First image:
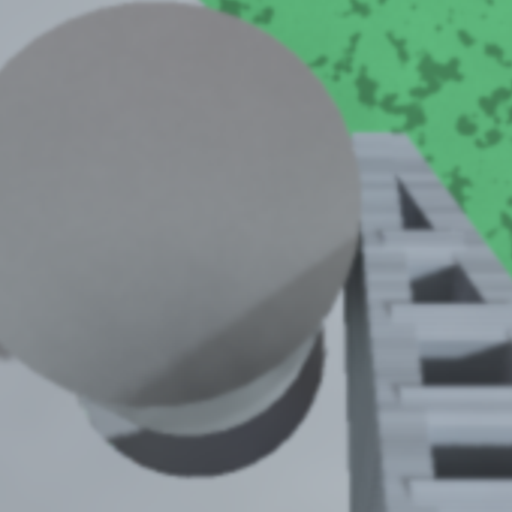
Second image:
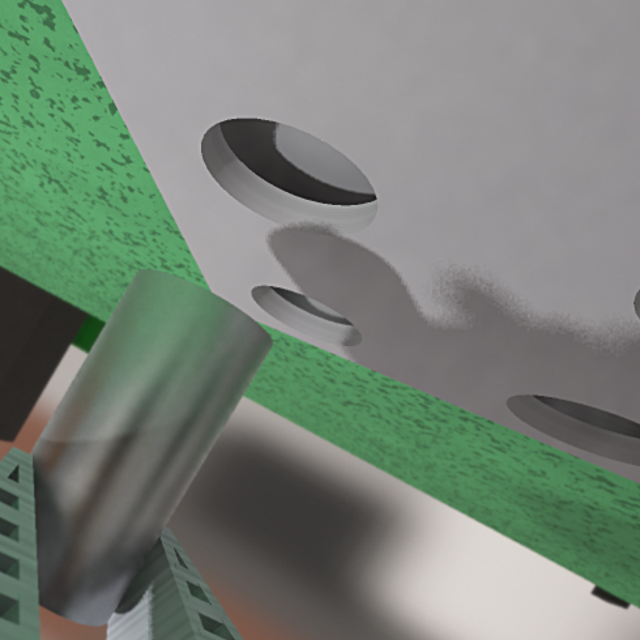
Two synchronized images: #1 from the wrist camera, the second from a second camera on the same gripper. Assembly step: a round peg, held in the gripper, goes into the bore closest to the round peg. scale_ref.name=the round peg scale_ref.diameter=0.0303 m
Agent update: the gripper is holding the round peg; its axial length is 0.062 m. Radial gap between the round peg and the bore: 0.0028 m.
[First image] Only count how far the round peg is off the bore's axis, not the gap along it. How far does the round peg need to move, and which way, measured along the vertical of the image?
1.9 mm toward the bottom

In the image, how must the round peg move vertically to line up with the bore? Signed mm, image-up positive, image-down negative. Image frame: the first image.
-1.9 mm
